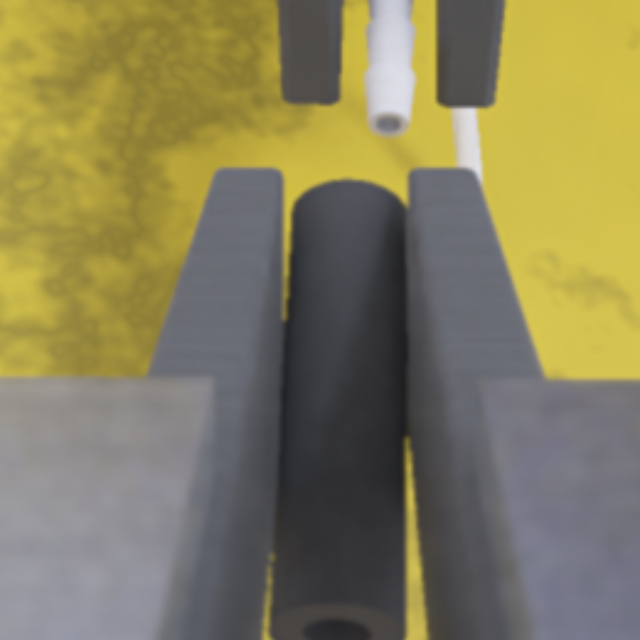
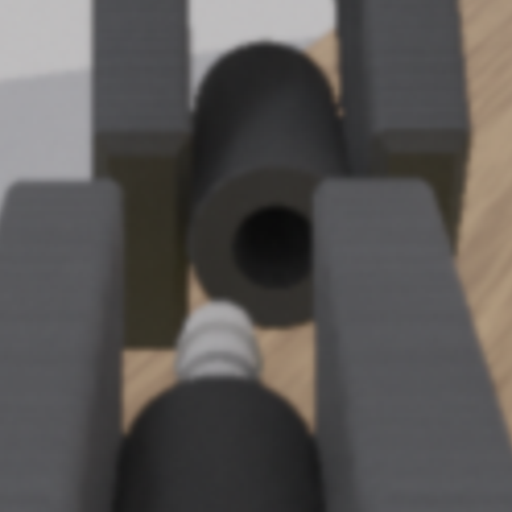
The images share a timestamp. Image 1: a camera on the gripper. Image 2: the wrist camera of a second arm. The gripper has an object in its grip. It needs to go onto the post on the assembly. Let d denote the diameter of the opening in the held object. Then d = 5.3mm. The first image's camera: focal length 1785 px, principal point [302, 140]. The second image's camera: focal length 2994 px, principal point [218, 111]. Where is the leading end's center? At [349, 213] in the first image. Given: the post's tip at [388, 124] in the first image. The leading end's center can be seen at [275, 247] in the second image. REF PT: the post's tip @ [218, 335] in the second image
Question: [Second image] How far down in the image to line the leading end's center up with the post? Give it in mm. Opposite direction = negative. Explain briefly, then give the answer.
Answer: Leading end at [275, 247], post at [218, 335]
Gap along the axis ≈ 12.0 mm
Pushed straight on, it lands at [279, 297]
Its miss has a component of 37.9 px up in the image
Scale that way ≈ 17.34 px/mm
Offset = 37.9 / 17.34 = 2.2 mm
Final answer: 2.2
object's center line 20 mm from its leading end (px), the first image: [343, 407]
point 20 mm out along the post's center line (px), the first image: [386, 302]
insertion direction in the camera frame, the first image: [0.04, -0.78, 0.62]
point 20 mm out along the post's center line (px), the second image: [218, 251]
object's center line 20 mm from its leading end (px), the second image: [269, 171]
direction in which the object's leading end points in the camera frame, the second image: [0.00, 0.21, -0.98]
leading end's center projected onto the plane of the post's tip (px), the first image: [352, 109]
